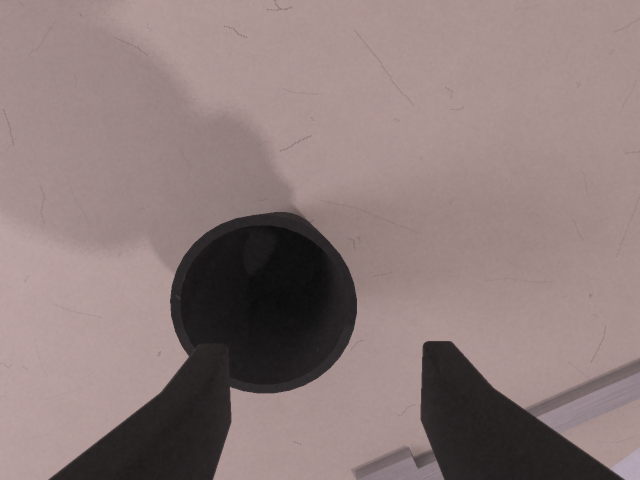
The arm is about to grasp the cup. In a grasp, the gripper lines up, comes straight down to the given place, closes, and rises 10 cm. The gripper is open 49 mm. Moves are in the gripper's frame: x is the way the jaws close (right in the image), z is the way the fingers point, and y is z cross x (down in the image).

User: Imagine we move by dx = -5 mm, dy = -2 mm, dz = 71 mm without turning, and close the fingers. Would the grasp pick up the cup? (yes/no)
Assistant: yes

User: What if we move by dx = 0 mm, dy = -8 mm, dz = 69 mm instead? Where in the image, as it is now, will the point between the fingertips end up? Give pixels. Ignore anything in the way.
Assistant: (322, 280)

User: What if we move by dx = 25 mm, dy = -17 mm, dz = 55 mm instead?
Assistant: (391, 267)

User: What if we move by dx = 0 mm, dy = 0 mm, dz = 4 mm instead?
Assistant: (325, 376)

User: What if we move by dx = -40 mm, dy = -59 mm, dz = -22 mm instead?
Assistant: (112, 153)

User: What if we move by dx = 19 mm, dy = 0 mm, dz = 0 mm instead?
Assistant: (399, 383)

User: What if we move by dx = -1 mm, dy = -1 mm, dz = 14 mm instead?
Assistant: (320, 357)

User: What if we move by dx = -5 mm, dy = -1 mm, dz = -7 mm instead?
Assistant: (304, 392)
